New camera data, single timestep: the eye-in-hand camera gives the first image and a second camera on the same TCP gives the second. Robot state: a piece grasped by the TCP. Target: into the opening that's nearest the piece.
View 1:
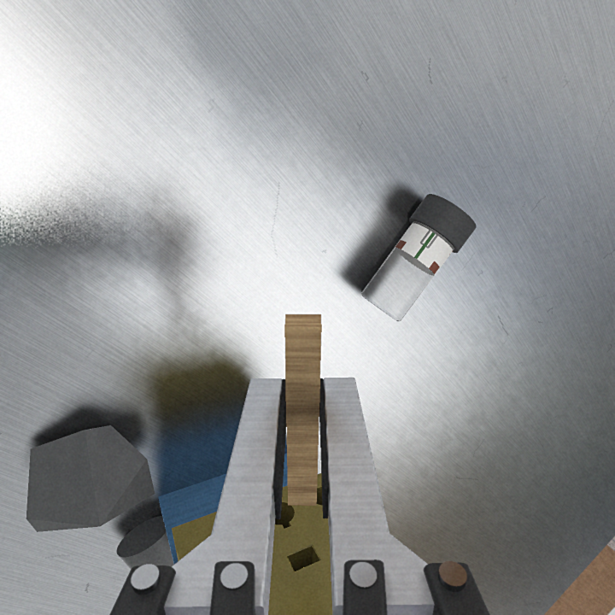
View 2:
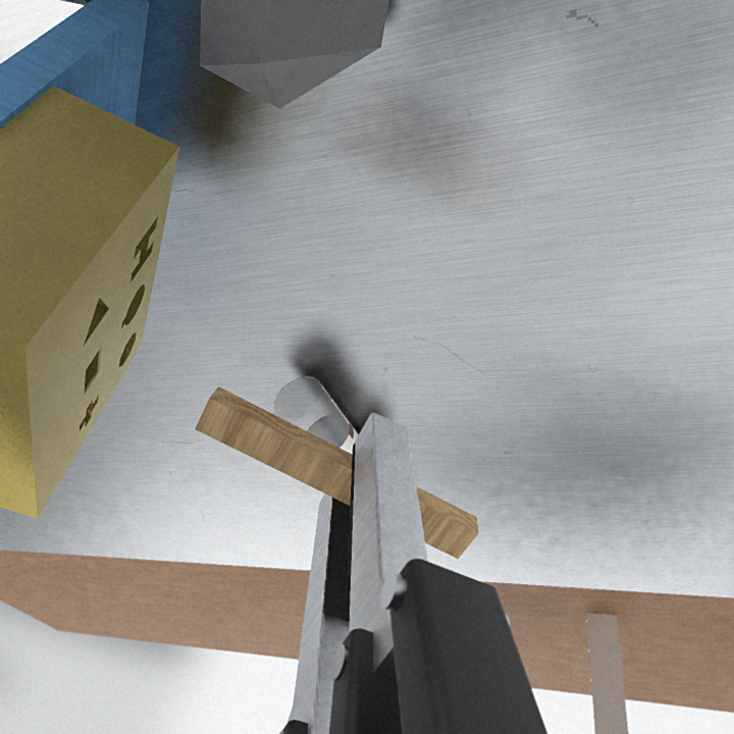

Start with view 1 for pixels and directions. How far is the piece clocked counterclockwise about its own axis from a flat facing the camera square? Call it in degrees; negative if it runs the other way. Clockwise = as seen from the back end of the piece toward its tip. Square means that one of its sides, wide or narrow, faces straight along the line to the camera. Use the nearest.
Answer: 0

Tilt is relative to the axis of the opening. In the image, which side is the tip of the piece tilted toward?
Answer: Left

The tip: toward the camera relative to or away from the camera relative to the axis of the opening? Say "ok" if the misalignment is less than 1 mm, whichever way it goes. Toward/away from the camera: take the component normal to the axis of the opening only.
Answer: Away

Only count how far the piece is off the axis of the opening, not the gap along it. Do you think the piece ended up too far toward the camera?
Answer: No

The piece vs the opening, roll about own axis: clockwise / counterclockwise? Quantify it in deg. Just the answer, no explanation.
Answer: Clockwise, 25°

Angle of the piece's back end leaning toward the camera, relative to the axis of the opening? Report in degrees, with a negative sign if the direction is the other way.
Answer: 7

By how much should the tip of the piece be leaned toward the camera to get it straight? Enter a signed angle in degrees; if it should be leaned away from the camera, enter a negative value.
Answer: 7°

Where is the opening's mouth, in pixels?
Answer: [303, 557]

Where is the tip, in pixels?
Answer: [302, 497]

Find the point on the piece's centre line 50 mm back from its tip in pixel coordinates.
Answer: [302, 378]

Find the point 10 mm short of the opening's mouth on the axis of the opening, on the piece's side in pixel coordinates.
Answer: [302, 537]

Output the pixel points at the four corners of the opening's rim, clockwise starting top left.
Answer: [287, 555], [311, 545], [319, 559], [294, 570]

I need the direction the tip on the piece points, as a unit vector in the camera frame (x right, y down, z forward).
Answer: [-0.01, 0.85, 0.53]

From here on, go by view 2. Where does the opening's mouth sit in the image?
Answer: [92, 370]

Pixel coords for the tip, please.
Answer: [206, 407]

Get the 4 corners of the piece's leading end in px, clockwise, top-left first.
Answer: [218, 386], [204, 416], [194, 429], [209, 398]

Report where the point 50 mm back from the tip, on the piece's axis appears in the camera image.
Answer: [399, 503]

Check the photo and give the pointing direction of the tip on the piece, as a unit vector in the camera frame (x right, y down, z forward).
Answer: [-0.88, -0.46, -0.11]

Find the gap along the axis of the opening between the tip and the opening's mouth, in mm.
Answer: 24.8 mm

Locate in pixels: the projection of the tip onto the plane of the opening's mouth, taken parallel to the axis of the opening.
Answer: [98, 365]

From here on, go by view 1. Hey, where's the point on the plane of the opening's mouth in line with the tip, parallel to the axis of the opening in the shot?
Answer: [304, 549]

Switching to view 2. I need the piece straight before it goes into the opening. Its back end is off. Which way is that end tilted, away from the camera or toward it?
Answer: Toward the camera.

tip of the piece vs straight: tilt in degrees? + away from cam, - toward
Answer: +5°
